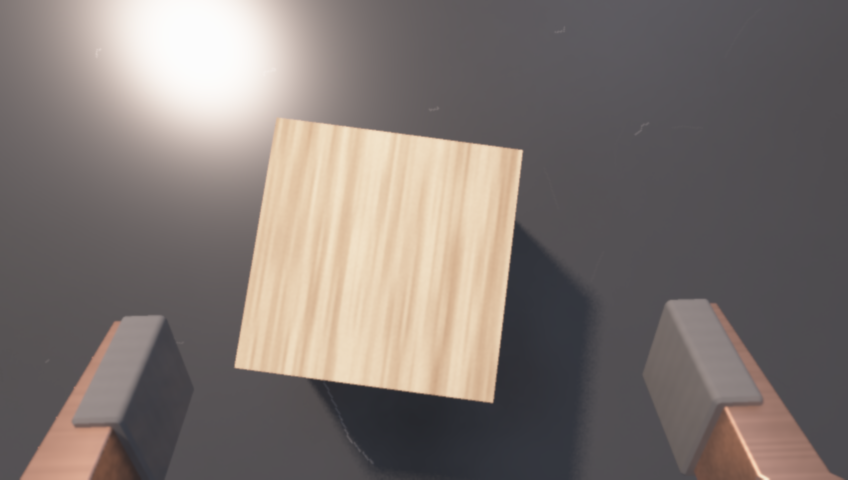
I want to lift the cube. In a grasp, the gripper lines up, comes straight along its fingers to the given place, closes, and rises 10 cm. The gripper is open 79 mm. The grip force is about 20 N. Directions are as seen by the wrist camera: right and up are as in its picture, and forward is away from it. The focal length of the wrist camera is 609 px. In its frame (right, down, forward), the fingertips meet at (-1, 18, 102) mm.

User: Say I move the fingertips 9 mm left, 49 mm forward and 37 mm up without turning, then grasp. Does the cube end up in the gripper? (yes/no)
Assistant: yes

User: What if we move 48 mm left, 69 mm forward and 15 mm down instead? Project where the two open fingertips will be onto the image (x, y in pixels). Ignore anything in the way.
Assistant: (108, 361) and (389, 352)

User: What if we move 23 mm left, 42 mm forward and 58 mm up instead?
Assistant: (156, 73) and (490, 64)
